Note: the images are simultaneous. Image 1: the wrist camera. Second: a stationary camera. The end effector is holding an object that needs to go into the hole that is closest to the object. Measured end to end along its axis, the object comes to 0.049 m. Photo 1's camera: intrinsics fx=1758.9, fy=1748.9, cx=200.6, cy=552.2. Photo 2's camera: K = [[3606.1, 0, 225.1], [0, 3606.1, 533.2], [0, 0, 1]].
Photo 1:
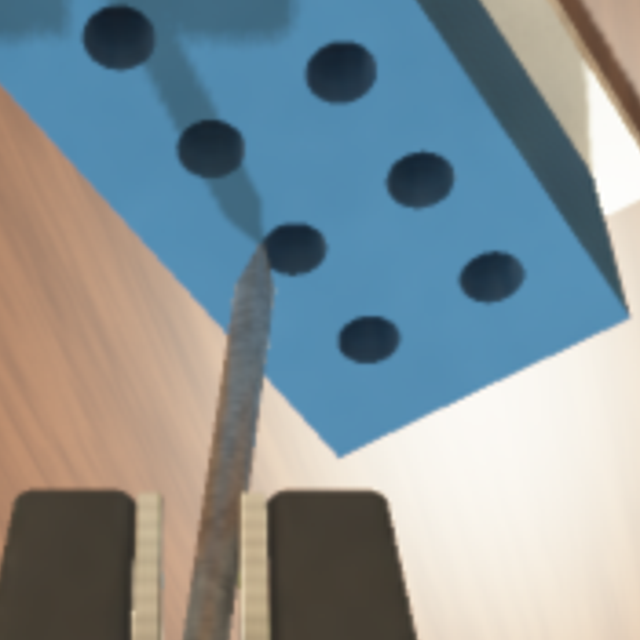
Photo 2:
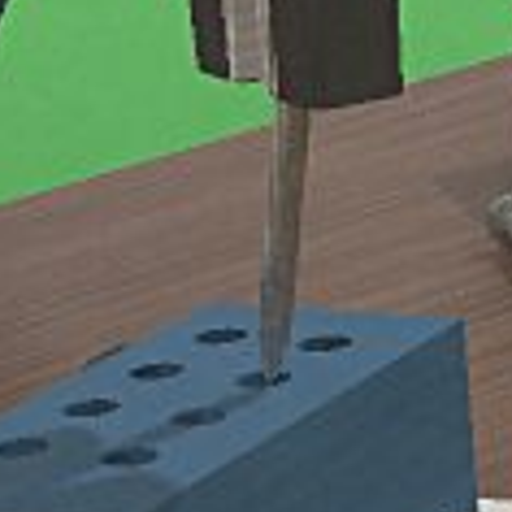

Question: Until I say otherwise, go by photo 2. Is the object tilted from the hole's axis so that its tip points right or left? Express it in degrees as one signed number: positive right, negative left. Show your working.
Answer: Tip at (269, 384)
20 mm back along its center line: (286, 184)
If it were straight, that would be at (249, 182)
The difference has a component of 36.8 px right
At about 10.63 px/mm, that's 36.8 / 10.63 = 3.5 mm
Its rear end leans asin(3.5 / 20) = 10° that way, so its tip points left
Answer: -10

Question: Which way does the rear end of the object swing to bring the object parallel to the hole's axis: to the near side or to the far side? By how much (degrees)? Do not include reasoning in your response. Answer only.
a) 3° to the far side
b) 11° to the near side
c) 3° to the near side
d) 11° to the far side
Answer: a

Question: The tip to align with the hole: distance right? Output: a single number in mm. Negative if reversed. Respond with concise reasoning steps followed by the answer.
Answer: Tip at (269, 384), hole at (263, 379)
Gap along the axis ≈ 0.2 mm
Pushed straight in, it lands at (270, 386)
Its miss has a component of 6.0 px right
Scale that way ≈ 10.38 px/mm
Offset = 6.0 / 10.38 = 0.6 mm
Answer: -0.6

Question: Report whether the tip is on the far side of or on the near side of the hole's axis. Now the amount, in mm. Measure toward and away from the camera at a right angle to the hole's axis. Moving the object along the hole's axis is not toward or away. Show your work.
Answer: Photo 2: tip at (269, 384), hole at (263, 379)
Photo 1: tip at (261, 245), hole at (293, 249)
Let g be the gap along the axis, d the offset away from photo 2's camera, and s the offset to the right in photo 2
s ≈ 0.6 mm
In photo 2 it looks -0.6 mm out along the axis: 0.96 g + 0.28 d = -0.6
In photo 1 it looks -2.7 mm across the axis (right is positive): 0.88 d - 0.47 s = -2.7
Solving: g = 0.2 mm, d = -2.7 mm
Answer: 2.7 mm to the near side
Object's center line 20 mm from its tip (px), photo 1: (235, 430)
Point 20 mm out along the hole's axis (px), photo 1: (303, 411)
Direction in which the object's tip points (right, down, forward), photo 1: [0.12, -0.82, 0.56]
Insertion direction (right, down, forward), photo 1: [0.00, -0.74, 0.68]
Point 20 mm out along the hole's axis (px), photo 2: (242, 178)
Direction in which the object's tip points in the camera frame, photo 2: [-0.08, 0.92, 0.37]
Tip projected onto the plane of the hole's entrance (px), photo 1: (261, 244)
